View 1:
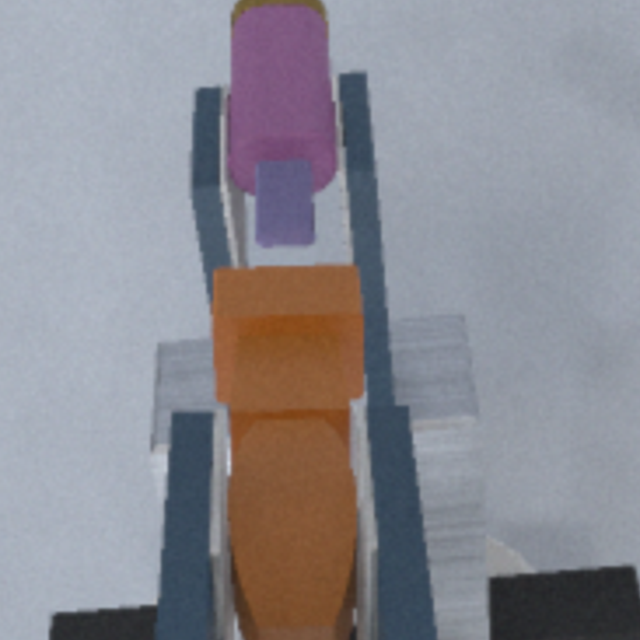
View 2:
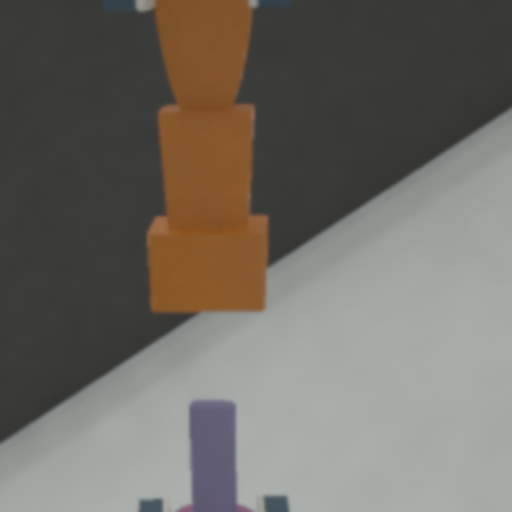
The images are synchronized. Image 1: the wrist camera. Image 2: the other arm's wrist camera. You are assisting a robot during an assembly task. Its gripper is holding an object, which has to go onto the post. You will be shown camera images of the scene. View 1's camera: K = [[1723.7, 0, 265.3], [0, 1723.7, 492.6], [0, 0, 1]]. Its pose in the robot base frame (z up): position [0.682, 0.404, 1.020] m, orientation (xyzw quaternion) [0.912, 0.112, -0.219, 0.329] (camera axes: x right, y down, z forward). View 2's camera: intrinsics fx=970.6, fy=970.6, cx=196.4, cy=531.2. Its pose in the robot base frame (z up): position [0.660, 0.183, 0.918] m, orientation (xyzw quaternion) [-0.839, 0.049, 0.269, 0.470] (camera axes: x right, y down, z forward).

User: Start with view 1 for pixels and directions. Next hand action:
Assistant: It's lined up and straight, so guide it straight on.
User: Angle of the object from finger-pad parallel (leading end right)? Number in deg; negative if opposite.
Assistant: 0
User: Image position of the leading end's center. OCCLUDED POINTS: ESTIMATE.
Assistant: [287, 307]
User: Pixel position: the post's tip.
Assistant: [285, 240]
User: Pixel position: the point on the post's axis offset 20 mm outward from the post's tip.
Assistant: [287, 337]
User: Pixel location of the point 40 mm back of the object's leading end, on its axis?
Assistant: [293, 552]
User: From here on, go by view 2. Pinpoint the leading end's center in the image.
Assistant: [210, 301]
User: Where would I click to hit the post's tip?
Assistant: [212, 401]
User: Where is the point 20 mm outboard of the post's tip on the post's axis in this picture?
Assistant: [209, 256]
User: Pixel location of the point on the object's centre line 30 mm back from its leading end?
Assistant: [205, 47]
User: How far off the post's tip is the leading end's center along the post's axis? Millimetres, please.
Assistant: 14.2 mm
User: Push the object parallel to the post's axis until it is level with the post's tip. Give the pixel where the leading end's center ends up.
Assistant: [212, 401]
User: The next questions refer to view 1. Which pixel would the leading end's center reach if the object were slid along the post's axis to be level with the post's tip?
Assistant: [285, 240]
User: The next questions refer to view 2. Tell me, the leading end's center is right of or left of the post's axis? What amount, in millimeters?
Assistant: 0.0 mm
